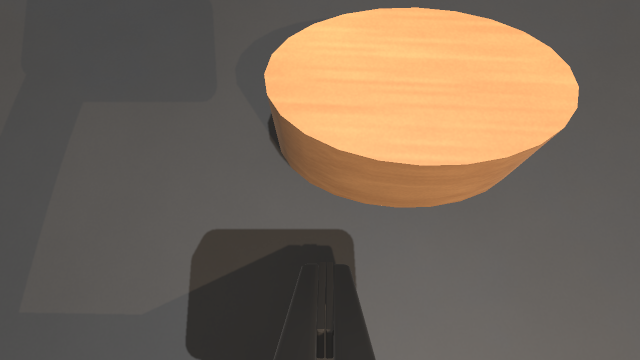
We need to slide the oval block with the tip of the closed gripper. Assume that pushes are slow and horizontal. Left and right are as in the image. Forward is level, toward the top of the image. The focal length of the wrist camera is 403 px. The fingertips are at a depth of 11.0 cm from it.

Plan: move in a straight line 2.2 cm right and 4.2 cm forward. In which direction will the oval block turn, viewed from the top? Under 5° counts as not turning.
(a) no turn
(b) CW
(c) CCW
a

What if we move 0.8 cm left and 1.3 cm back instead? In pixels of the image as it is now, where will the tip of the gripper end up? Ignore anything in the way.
[295, 323]

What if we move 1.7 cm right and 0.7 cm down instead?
[386, 277]

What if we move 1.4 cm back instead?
[326, 329]

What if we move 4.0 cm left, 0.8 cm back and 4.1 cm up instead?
[91, 292]
